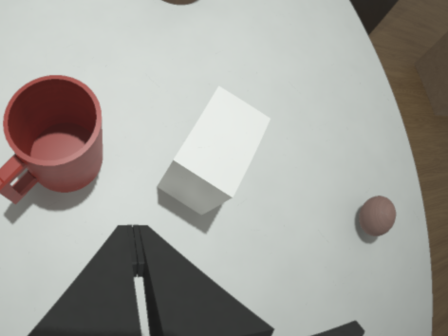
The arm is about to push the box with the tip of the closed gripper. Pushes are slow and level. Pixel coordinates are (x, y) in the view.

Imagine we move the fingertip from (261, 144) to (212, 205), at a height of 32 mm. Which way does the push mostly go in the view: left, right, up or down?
down

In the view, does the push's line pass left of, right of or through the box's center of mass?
Right of it

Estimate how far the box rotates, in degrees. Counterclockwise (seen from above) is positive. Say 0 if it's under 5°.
-8
